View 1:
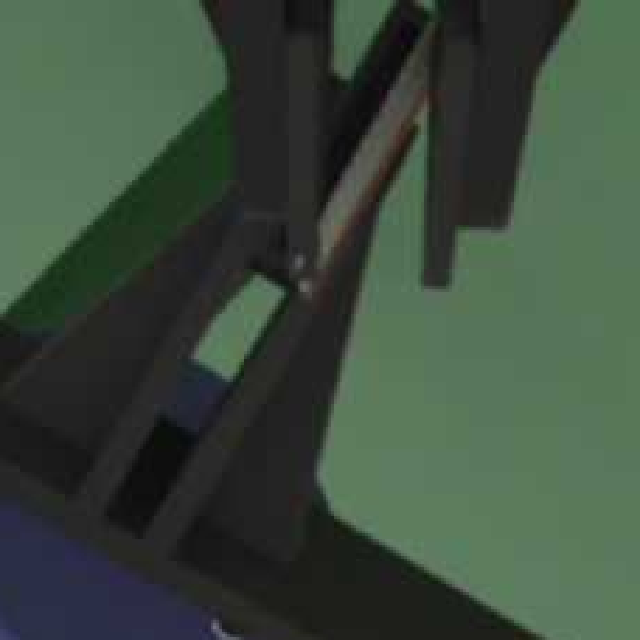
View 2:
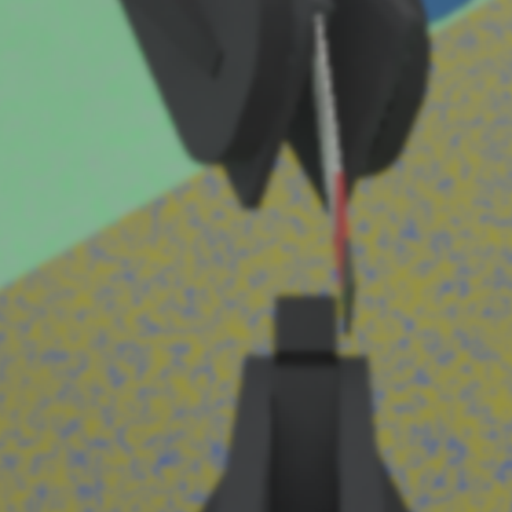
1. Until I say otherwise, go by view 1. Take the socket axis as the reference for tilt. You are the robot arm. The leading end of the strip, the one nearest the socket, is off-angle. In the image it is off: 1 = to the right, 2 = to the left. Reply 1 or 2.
1

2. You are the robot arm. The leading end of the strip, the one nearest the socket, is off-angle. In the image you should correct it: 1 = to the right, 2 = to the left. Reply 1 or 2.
2

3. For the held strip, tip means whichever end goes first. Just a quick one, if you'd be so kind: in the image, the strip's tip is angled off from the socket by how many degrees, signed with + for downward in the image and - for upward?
+3°

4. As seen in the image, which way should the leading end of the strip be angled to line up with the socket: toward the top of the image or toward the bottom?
top

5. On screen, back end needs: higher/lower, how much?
Lower, 3°

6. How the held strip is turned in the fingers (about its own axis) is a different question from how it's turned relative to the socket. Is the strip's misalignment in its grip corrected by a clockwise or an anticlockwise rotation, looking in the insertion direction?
Anticlockwise

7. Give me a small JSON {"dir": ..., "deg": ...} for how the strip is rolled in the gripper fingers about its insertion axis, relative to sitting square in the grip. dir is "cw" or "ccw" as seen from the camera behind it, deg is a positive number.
{"dir": "cw", "deg": 27}

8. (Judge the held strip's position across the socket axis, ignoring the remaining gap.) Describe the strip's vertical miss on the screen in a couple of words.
Too far down

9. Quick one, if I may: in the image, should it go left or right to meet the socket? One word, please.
left
